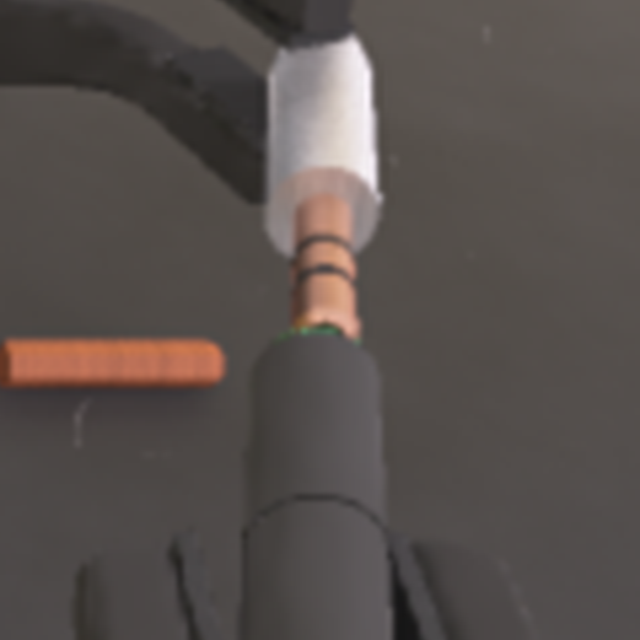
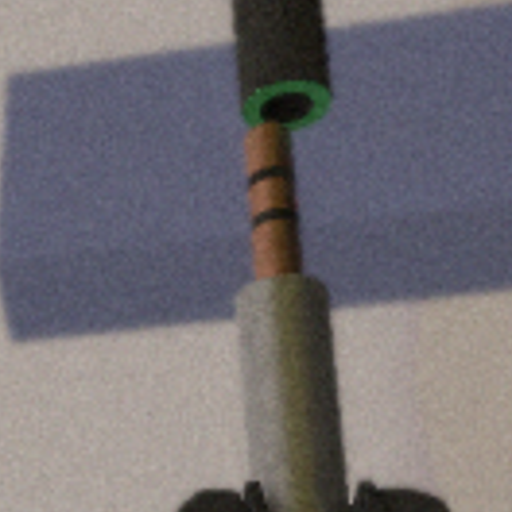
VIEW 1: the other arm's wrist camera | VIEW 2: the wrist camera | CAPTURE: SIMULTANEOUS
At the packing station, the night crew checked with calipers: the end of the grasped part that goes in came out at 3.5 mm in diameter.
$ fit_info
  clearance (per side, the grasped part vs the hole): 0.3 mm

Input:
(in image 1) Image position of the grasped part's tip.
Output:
[324, 340]
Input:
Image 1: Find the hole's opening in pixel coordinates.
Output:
[312, 380]
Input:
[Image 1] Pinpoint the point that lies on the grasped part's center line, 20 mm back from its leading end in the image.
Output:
[320, 168]
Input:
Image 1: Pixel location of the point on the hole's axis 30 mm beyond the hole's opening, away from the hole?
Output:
[310, 130]
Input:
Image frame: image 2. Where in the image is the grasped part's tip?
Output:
[267, 130]
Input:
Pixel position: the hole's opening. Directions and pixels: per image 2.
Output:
[286, 107]
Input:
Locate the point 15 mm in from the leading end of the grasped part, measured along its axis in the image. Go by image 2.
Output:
[282, 308]
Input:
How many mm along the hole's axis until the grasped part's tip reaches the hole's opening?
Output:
1.8 mm
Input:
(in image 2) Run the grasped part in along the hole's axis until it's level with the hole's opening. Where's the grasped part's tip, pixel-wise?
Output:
[265, 110]
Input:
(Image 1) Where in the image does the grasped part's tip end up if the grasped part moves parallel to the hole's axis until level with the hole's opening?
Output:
[324, 357]
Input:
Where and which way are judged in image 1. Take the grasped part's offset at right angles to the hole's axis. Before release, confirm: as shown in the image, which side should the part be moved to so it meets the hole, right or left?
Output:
Left
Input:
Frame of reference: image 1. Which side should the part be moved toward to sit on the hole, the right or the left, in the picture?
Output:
left
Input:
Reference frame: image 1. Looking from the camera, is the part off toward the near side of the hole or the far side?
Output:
Near side
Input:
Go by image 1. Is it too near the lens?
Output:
Yes
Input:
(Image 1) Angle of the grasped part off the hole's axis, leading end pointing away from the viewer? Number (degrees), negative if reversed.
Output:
0
